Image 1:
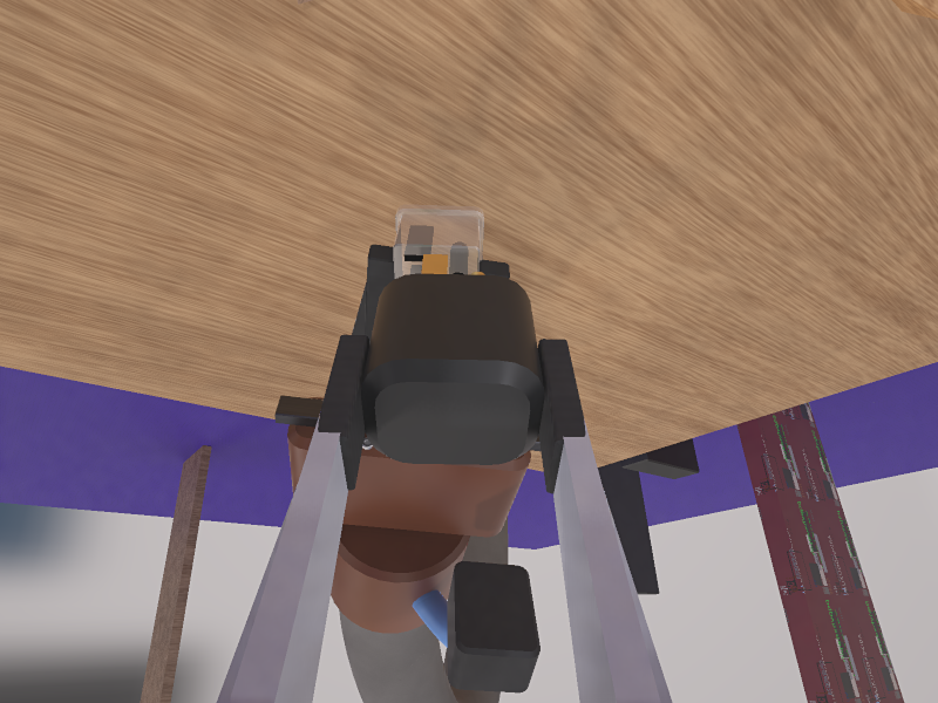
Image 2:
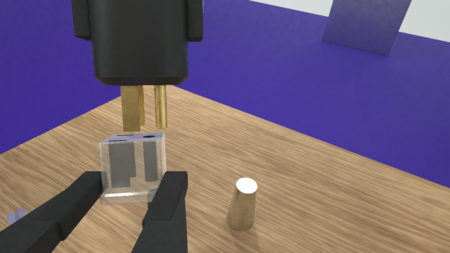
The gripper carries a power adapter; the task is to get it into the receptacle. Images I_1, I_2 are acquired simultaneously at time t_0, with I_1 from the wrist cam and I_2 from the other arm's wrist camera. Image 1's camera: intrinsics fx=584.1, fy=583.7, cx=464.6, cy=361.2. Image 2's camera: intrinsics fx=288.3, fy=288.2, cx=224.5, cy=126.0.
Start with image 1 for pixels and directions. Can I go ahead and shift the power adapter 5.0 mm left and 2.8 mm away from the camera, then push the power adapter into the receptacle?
No. Swing the power adapter's rear end 3° toward the camera, pivoting on its tip. Then make that move, and push it straight in.
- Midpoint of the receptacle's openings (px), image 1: (436, 280)
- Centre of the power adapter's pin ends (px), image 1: (455, 277)
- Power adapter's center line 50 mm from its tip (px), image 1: (452, 411)
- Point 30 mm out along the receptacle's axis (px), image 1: (429, 344)
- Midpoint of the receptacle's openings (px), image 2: (134, 137)
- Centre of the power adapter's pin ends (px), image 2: (147, 128)
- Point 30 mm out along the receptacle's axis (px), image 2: (129, 62)
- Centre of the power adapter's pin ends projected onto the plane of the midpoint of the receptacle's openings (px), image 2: (148, 135)
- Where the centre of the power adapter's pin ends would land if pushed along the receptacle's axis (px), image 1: (455, 272)
